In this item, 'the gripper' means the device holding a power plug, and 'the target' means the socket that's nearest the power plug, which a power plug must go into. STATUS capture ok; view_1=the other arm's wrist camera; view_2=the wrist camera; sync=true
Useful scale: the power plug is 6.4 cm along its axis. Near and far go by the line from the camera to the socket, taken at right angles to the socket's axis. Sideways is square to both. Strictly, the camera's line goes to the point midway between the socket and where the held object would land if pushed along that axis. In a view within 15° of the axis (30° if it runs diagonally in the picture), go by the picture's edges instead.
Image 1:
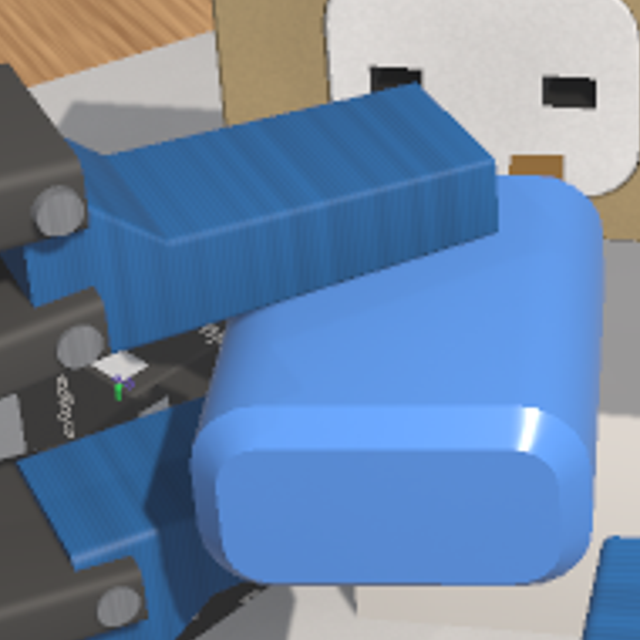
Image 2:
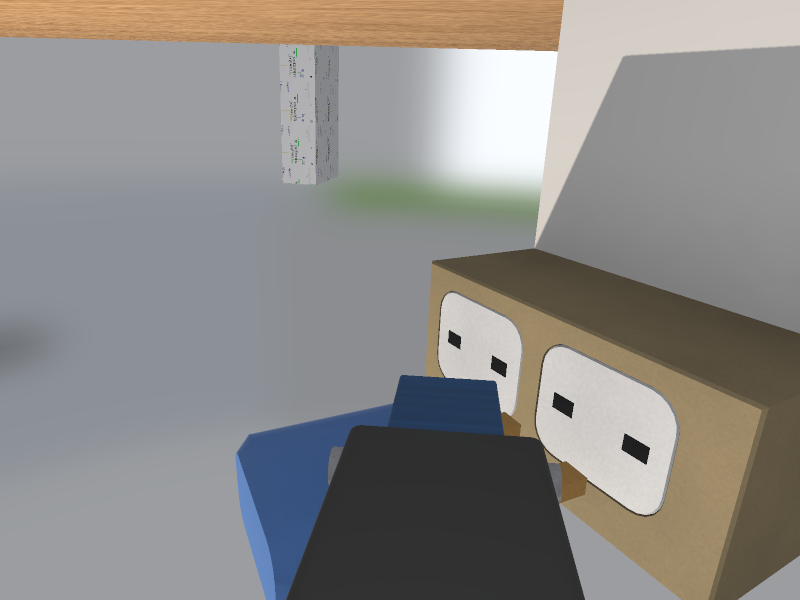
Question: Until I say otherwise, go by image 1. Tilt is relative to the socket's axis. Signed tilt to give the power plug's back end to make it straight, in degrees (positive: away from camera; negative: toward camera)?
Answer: +3°
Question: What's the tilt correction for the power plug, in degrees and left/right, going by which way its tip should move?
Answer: 5° right
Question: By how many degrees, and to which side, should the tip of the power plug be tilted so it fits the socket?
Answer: 5° to the right
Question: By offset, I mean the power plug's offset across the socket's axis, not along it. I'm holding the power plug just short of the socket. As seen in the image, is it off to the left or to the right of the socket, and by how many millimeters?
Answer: To the left, 1 mm
